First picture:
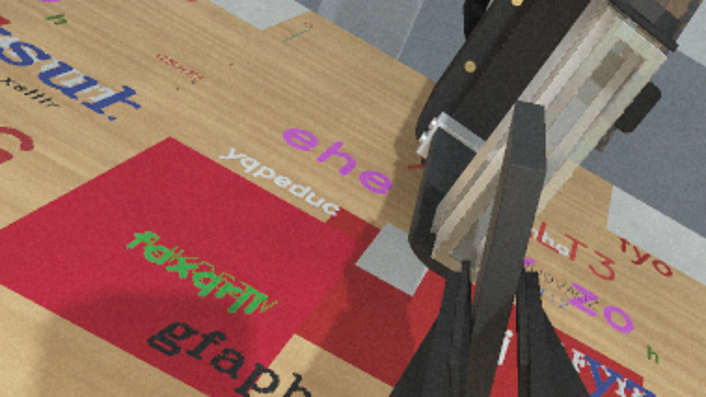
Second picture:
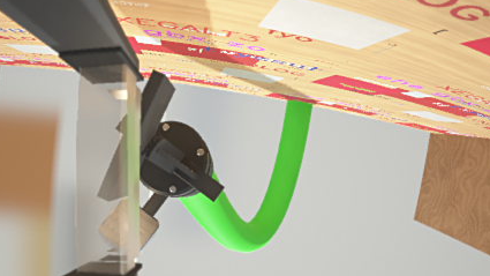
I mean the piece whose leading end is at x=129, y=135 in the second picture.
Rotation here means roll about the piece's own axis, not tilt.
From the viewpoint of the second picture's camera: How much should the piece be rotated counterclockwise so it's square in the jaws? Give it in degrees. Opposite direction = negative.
-12
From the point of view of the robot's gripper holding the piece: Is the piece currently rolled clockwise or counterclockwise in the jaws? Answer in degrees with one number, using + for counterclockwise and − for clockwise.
-12
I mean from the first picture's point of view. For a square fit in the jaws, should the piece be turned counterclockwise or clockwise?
Counterclockwise
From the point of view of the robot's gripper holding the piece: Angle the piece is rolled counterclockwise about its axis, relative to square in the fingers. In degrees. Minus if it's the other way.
-12
